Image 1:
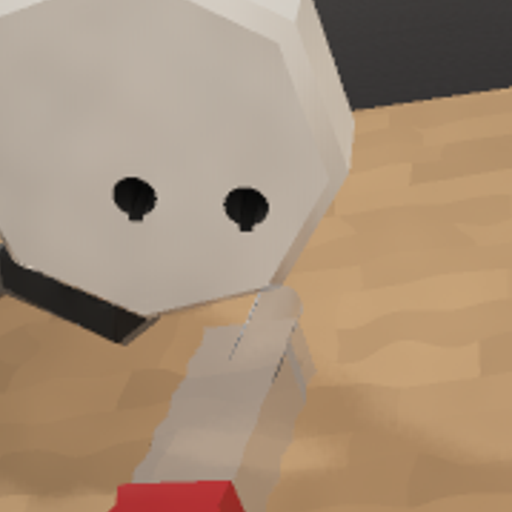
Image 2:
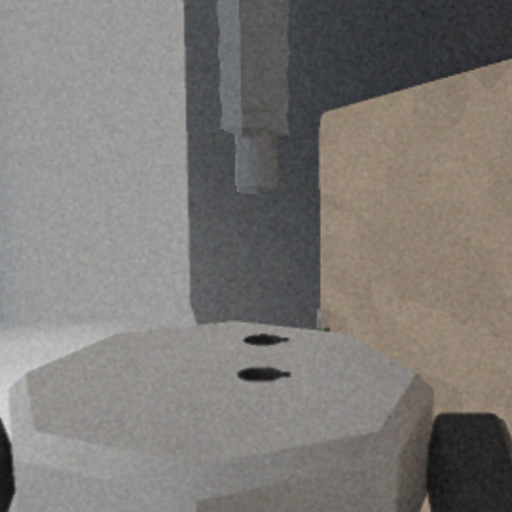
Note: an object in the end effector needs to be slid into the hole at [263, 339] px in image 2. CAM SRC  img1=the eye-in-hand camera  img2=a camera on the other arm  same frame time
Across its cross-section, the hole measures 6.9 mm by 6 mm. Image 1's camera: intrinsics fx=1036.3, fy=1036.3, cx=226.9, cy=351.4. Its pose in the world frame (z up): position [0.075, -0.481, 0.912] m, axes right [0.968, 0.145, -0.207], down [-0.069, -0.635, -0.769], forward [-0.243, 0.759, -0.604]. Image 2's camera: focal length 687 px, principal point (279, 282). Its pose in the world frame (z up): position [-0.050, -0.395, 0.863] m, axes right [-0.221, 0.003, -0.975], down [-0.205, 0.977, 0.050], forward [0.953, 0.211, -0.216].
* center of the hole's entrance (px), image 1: (246, 206)
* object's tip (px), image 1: (280, 302)
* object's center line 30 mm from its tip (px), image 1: (201, 491)
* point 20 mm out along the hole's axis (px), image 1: (223, 298)
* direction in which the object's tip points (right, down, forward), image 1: [0.28, -0.62, 0.74]
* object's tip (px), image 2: (254, 189)
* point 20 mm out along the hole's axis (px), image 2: (262, 204)
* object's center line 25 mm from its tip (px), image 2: (252, 12)
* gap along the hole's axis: 21.6 mm
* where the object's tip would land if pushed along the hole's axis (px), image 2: (255, 327)
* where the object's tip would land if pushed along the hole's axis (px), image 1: (297, 202)
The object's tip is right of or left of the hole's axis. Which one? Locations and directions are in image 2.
left
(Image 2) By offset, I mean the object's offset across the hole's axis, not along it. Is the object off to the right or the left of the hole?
It's off to the left.
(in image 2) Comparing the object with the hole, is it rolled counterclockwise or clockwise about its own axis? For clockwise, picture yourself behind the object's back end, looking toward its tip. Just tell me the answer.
counterclockwise
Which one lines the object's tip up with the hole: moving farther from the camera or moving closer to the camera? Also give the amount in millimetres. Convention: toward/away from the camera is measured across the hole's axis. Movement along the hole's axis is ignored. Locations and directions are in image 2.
closer, 6.8 mm
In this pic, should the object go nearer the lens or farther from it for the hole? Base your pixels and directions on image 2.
Nearer
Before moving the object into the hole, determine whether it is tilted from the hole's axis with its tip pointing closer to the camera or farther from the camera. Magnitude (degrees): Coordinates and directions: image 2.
farther, 8 degrees
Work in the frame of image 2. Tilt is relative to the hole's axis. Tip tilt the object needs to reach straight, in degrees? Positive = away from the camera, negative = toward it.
-8°
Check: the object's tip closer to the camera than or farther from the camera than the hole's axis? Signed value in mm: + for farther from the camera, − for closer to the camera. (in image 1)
-2.3
